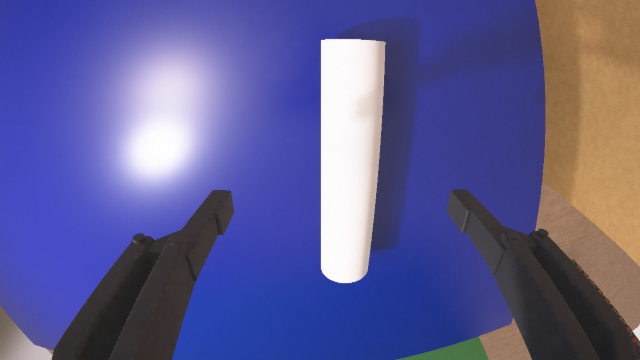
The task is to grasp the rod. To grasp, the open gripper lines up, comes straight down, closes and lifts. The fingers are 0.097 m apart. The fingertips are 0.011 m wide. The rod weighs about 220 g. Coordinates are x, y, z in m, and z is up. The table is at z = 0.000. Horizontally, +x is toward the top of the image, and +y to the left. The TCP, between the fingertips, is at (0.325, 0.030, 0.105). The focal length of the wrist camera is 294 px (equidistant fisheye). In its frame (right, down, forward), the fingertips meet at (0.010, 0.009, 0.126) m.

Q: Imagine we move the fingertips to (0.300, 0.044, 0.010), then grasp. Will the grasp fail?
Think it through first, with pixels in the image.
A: Open fingertips: (252, 170) and (378, 170)
Their height above the table: 0.010 m
Way in: clear.
The fingers overlap it by 0.031 m from their tips.
Width at the pads: 0.040 m
Once gripped, the pads press on it head-on.
Weight: about 220 g
Center of mass: (349, 170), 0.005 m horizontally from the middle of where it's gripped
The pads can hold that.
Answer: No.

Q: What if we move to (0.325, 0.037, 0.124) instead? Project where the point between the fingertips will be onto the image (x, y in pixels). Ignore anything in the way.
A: (329, 225)

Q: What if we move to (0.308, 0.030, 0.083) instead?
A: (339, 209)

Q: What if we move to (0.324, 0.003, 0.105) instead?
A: (403, 202)

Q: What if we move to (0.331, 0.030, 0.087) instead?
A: (341, 173)

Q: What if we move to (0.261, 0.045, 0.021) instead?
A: (314, 221)

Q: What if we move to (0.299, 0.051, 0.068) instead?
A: (300, 210)

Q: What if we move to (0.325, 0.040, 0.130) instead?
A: (320, 235)
